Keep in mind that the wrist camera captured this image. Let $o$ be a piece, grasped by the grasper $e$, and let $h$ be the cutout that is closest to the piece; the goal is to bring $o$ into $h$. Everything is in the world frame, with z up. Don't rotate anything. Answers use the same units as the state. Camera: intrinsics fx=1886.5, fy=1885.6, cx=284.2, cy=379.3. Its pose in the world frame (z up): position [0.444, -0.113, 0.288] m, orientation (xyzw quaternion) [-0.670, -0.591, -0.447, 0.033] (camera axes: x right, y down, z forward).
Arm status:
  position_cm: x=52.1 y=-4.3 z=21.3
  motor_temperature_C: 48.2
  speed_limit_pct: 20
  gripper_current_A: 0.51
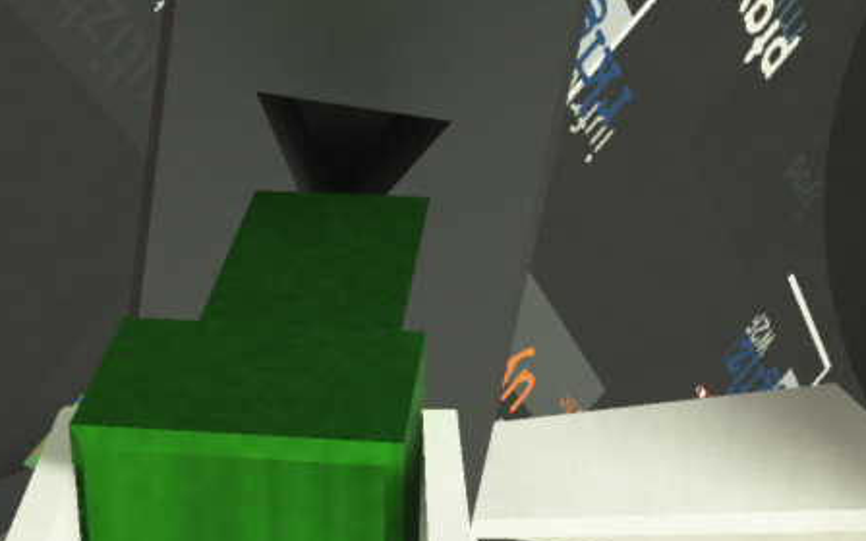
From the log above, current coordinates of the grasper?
x=52.1 y=-4.3 z=21.3
